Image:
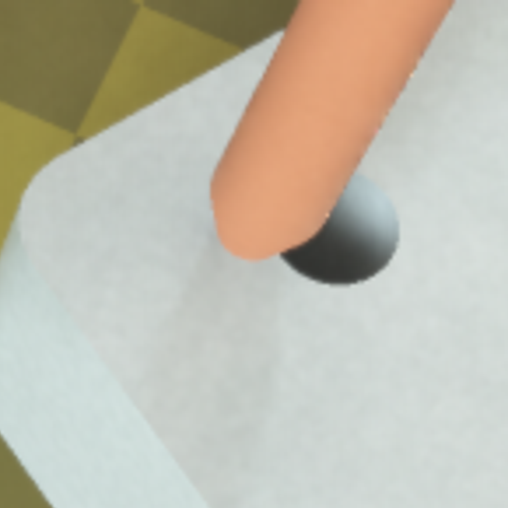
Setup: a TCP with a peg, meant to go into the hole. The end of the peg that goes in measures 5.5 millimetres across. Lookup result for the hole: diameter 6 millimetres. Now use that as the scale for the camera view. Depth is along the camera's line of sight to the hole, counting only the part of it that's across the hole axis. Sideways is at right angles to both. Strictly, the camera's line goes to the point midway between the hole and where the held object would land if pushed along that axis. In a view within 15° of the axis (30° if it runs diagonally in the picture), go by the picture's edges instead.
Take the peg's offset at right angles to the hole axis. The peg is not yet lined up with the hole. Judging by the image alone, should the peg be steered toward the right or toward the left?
Toward the right

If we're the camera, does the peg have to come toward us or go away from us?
away from us
